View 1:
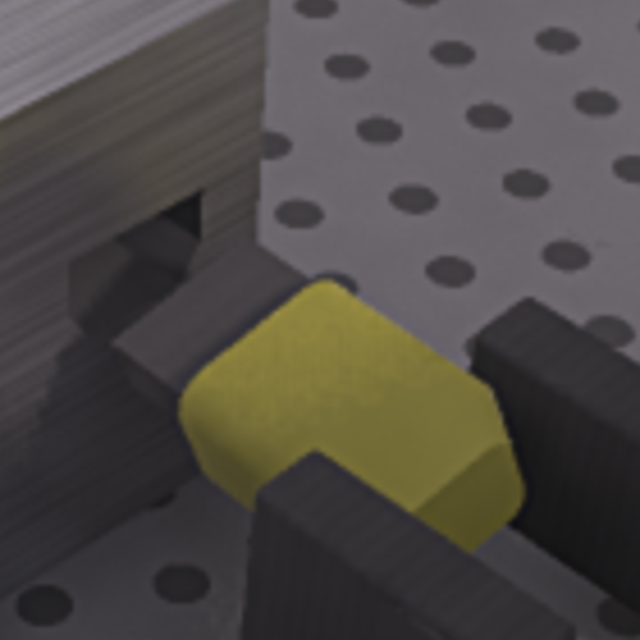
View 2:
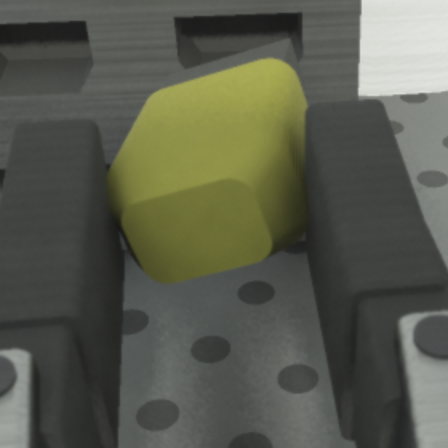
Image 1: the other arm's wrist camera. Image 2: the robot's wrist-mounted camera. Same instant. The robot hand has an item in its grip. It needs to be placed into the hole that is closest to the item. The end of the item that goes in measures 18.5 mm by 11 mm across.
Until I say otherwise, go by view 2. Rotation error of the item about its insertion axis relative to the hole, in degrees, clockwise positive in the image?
-17
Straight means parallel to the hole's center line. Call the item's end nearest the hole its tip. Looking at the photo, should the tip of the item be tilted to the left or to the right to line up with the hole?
To the left.
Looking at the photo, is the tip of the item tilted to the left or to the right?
To the right.
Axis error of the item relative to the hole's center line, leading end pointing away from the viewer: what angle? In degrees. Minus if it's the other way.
6
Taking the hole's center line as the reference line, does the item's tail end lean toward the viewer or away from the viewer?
Toward
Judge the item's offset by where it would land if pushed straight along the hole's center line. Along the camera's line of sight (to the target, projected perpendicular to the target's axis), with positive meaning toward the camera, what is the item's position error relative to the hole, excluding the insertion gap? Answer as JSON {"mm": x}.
{"mm": -2}
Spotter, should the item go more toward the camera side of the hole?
Yes
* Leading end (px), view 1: (193, 323)
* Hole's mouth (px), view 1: (135, 268)
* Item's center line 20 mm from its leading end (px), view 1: (312, 410)
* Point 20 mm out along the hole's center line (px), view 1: (268, 359)
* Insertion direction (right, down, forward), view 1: [-0.69, -0.50, 0.52]
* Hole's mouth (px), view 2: (240, 51)
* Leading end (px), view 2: (242, 91)
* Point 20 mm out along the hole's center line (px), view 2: (242, 115)
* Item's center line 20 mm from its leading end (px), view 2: (224, 147)
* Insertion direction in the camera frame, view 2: [-0.07, -0.66, 0.75]
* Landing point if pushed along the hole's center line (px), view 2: (241, 63)
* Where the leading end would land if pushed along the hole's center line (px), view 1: (135, 283)
